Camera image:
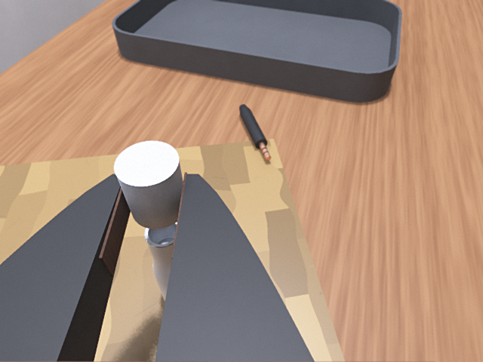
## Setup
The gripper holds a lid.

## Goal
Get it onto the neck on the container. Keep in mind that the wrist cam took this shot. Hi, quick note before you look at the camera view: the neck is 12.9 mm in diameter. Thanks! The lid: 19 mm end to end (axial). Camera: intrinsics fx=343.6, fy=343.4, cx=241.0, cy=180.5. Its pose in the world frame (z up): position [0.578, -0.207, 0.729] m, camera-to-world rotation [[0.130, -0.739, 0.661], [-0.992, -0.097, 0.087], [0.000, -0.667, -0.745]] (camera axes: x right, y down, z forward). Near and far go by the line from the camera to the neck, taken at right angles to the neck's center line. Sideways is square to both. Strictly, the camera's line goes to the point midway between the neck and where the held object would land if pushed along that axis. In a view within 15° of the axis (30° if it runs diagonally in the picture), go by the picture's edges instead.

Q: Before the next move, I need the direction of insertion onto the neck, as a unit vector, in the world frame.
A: [0.00, 0.00, -1.00]
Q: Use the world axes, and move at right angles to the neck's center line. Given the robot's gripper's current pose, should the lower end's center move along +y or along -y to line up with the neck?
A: +y
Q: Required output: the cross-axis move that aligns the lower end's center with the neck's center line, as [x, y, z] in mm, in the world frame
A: [2.8, 3.1, 0.0]
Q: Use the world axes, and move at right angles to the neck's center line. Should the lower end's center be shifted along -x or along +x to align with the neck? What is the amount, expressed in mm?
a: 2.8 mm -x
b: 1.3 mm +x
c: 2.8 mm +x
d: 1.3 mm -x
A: c
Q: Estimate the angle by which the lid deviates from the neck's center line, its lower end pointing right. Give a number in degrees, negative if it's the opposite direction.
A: 0
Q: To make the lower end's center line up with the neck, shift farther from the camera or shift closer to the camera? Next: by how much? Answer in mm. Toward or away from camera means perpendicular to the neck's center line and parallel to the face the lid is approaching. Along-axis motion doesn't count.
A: 4.0 mm farther
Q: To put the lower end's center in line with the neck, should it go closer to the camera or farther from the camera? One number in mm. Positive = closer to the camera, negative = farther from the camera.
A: -4.0
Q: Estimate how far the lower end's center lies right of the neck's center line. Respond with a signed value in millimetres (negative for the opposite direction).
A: 1.3
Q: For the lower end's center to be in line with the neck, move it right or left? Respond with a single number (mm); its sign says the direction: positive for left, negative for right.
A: 1.3
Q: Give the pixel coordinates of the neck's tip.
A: (162, 231)
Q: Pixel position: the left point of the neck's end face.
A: (144, 237)
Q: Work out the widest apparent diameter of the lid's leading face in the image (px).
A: 56
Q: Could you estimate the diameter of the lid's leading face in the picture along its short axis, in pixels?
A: 42
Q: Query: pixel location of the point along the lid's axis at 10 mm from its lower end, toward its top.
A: (153, 185)
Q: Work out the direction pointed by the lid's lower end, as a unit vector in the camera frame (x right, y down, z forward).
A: [0.00, 0.67, 0.75]
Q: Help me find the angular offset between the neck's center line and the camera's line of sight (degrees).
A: 36
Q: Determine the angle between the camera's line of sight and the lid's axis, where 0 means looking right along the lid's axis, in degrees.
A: 39
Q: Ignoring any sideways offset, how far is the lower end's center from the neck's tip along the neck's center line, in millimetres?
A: 18.4 mm
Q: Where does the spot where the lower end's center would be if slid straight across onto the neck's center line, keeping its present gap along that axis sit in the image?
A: (152, 198)
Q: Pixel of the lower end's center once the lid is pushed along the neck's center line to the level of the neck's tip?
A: (169, 239)
